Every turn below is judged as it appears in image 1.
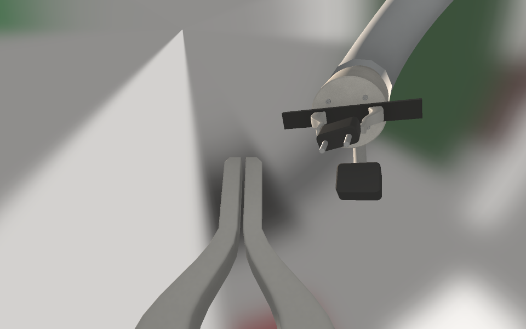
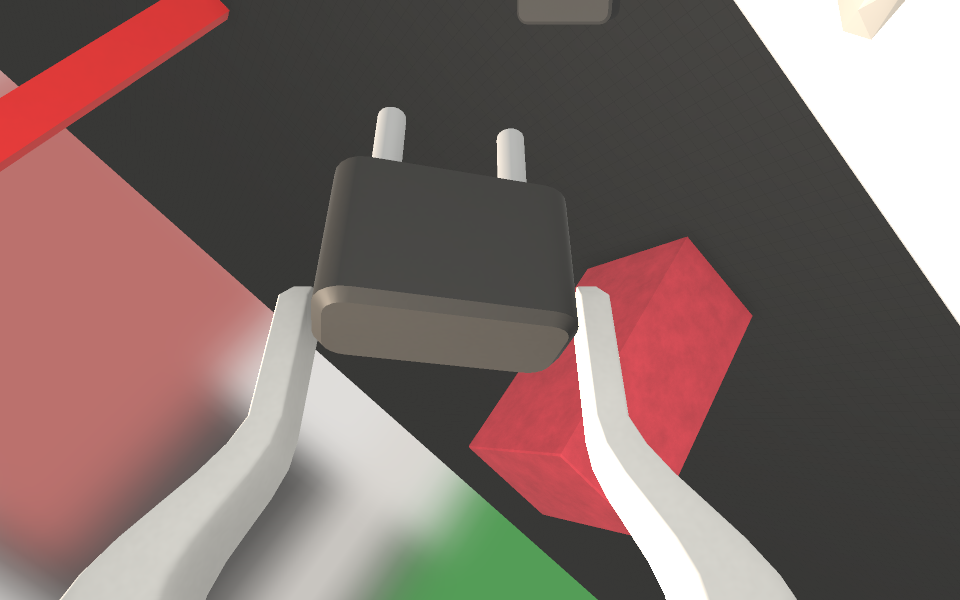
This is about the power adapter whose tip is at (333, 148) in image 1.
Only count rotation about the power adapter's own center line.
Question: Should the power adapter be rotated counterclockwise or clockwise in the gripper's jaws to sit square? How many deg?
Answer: Clockwise, 13°

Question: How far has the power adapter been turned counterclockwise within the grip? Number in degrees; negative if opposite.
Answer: 13

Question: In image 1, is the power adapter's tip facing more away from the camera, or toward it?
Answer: Toward
